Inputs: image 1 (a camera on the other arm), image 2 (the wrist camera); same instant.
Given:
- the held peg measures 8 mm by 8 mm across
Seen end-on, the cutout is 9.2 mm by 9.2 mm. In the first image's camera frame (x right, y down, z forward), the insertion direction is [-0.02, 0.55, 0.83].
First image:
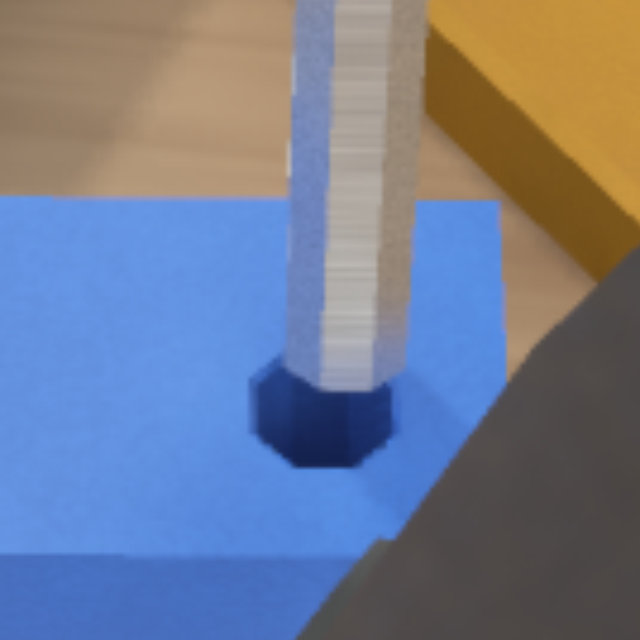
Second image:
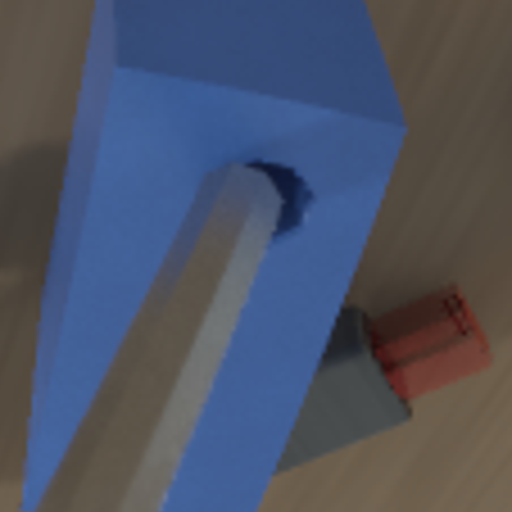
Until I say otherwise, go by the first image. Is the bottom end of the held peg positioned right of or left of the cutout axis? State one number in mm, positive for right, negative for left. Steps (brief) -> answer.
Tip at [344, 352], cutout at [324, 406]
Gap along the axis ≈ 2.3 mm
Pushed straight in, it lands at [343, 371]
Its miss has a component of 18.0 px right
Scale that way ≈ 14.88 px/mm
Offset = 18.0 / 14.88 = 1.2 mm
Answer: 1.2
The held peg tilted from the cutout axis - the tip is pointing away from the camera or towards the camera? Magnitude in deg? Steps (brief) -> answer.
If it were straight, the held peg would be seen about 35° from end-on
It's seen about 51° from end-on
Its tail end leans 51 - 35 = 16° away from the camera, so its tip points towards the camera
Answer: towards, 16°
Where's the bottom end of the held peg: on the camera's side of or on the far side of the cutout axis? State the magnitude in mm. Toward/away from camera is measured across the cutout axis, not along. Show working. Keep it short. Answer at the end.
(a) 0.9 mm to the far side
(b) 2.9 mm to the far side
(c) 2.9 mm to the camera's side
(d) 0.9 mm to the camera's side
The first image: tip at [344, 352], cutout at [324, 406]
The second image: tip at [240, 200], cutout at [262, 203]
Let g be the gap along the axis, d the offset away from the first image's camera, and s the offset to the right in the first image
s ≈ 1.2 mm
In the first image it looks 3.7 mm out along the axis: 0.55 g + 0.83 d = 3.7
In the second image it looks -0.5 mm out along the axis: 0.57 g - 0.32 d - 0.76 s = -0.5
Solving: g = 2.4 mm, d = 2.9 mm
Answer: b
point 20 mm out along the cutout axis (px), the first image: [331, 225]
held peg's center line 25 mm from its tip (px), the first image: [359, 35]
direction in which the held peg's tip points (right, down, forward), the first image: [-0.03, 0.76, 0.64]
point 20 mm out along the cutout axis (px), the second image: [278, 330]
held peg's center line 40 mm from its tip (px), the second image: [126, 453]
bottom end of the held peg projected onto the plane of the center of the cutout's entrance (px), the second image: [239, 187]
